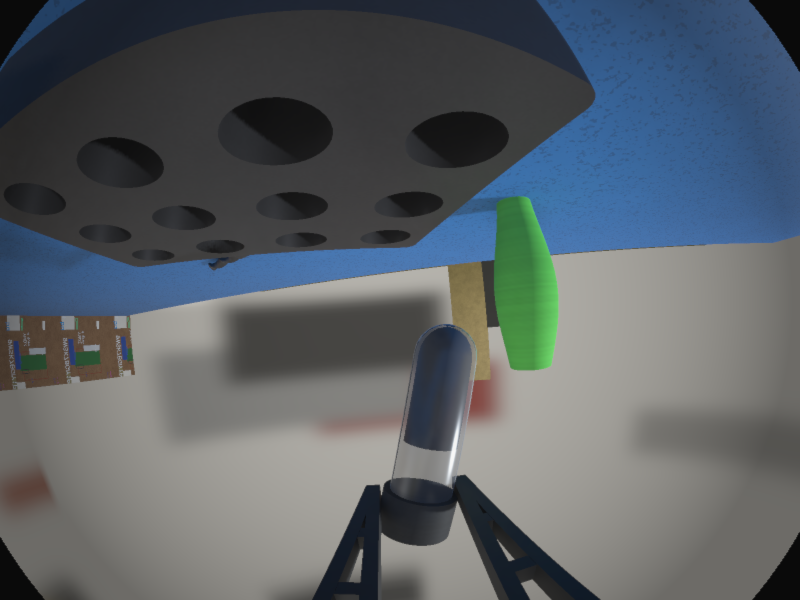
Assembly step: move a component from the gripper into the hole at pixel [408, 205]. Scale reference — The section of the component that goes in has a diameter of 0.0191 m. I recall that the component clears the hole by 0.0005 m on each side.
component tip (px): (449, 325)
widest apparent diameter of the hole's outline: 69 px
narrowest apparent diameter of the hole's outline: 25 px
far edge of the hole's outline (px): (411, 217)
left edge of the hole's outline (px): (375, 210)
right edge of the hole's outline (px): (443, 202)
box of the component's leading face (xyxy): [443, 323, 455, 326]
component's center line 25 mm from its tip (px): (437, 406)
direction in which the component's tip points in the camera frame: [0.17, -0.95, 0.25]
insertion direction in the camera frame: [-0.08, -1.00, 0.05]
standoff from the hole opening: 35 mm
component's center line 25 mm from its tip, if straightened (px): (454, 403)
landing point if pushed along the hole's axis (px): (438, 214)

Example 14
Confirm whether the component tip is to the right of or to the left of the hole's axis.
right

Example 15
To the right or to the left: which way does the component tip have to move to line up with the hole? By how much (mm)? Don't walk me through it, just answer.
left, 9 mm

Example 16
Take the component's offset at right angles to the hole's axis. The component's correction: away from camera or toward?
Toward the camera.

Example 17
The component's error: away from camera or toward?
Away from the camera.

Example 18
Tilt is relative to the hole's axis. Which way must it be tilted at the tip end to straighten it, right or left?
left

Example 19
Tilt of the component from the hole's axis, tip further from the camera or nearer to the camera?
further

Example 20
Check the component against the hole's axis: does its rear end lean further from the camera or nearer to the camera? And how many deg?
nearer, 13.9°

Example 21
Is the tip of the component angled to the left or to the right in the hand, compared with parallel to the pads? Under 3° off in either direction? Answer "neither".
right
